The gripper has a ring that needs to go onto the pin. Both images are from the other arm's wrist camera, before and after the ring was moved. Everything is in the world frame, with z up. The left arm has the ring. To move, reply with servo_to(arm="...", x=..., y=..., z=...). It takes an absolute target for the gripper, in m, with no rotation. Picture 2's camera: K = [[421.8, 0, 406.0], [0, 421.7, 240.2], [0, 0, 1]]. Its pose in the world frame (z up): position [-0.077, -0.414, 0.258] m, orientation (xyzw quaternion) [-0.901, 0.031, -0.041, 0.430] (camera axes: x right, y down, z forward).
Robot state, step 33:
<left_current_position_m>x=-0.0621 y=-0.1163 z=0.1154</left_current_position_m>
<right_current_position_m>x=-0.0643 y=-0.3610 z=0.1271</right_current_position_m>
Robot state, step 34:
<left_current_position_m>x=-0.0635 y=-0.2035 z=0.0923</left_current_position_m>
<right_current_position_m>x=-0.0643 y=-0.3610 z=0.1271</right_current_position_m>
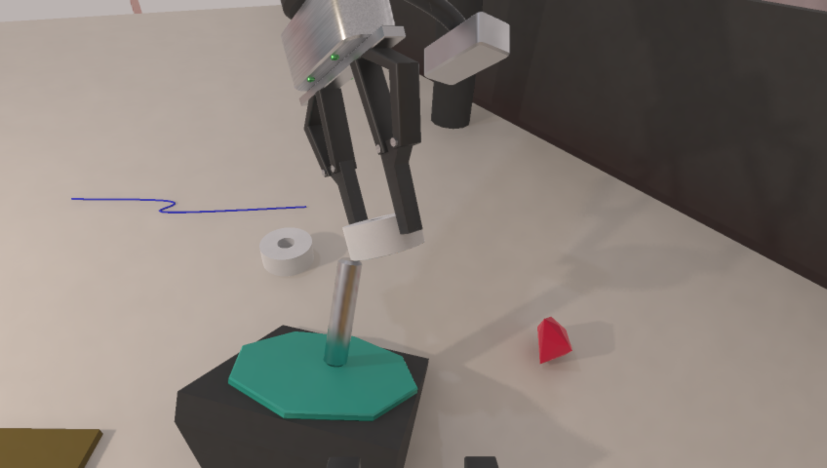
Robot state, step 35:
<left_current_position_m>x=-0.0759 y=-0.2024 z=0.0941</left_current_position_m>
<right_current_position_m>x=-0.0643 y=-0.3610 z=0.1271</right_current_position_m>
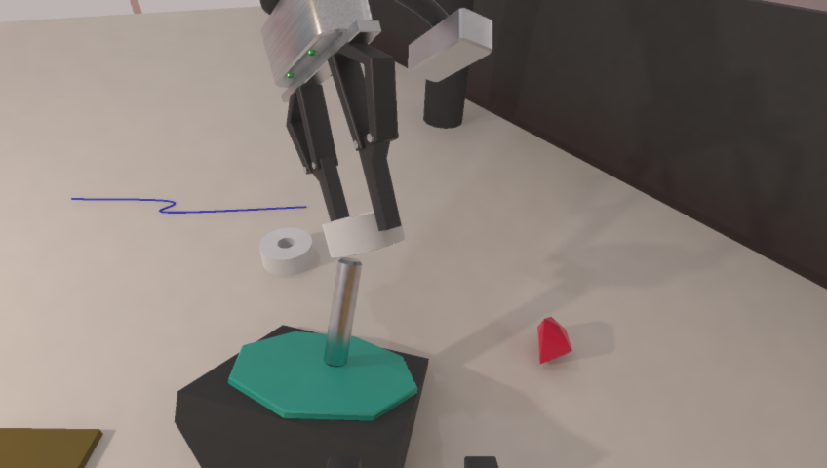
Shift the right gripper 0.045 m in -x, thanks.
servo_to(arm="right", x=-0.1093, y=-0.3610, z=0.1271)
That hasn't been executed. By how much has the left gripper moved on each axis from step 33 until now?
x=-0.0138 y=-0.0861 z=-0.0213
